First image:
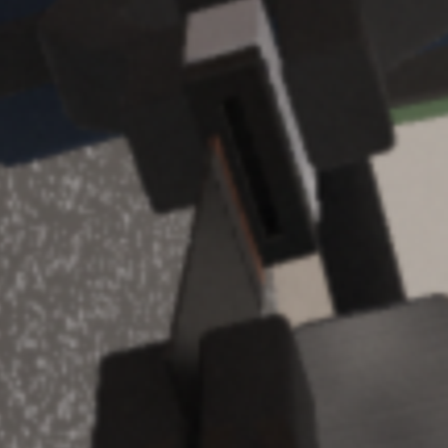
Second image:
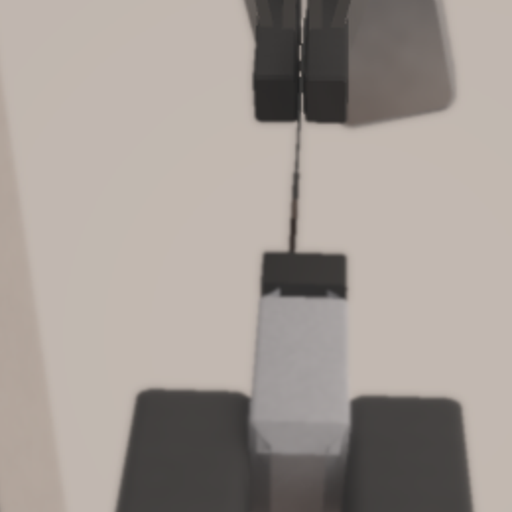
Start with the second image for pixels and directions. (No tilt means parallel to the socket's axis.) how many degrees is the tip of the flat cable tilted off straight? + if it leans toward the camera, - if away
+7.2°
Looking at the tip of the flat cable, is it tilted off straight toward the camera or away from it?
Toward
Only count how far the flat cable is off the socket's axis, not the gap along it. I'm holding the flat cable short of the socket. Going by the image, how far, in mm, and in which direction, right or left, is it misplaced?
1.6 mm, left
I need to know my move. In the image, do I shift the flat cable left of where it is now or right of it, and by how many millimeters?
Right of it, 1.6 mm
